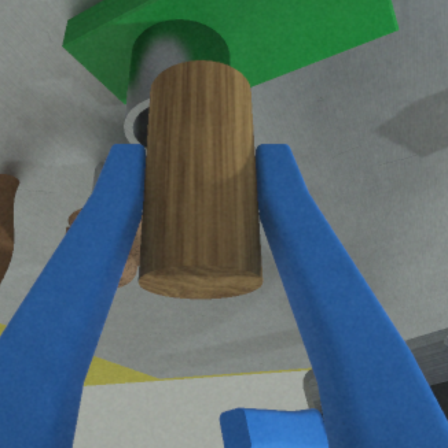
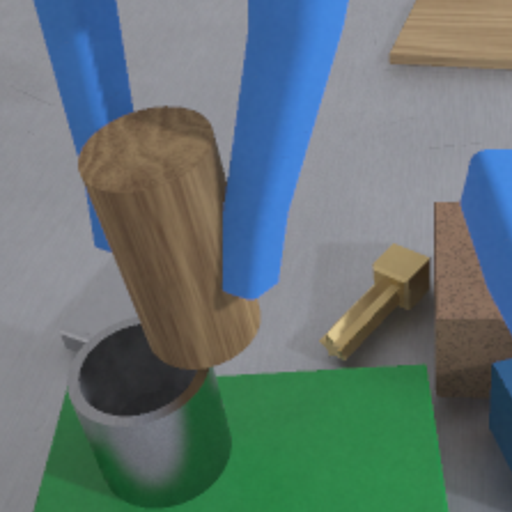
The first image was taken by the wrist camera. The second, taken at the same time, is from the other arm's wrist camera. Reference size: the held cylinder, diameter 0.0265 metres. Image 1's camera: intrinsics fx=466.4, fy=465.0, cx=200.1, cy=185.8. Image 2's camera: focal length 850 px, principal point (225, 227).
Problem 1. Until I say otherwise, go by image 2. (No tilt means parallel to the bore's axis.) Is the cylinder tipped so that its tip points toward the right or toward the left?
Its tip points toward the right.

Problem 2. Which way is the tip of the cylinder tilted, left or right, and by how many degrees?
Right, 3.1 degrees
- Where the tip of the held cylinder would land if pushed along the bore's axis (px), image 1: (200, 92)

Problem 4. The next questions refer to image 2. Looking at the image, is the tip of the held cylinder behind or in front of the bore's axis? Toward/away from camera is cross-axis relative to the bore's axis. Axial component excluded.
Behind

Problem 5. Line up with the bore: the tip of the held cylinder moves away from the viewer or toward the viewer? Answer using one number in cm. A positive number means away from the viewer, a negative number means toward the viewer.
-0.63
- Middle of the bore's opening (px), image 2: (138, 367)
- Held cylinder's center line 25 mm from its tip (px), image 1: (200, 178)

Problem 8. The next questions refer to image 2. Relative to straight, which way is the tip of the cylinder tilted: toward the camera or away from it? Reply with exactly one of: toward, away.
away

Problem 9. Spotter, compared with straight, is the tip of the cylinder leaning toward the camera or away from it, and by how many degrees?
Away from the camera, 2.5°
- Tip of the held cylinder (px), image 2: (203, 322)
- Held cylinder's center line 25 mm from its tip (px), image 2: (177, 244)
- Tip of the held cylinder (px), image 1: (200, 95)
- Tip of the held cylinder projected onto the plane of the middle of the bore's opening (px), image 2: (204, 326)
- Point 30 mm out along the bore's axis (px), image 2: (104, 266)
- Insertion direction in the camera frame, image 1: [0.00, -0.85, 0.52]

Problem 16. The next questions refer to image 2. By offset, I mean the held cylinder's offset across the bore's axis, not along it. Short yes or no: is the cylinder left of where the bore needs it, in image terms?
No

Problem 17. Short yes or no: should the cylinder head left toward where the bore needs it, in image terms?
Yes
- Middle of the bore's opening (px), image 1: (179, 131)
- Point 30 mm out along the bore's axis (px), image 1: (176, 222)
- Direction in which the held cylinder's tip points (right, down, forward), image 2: [0.20, 0.73, 0.65]
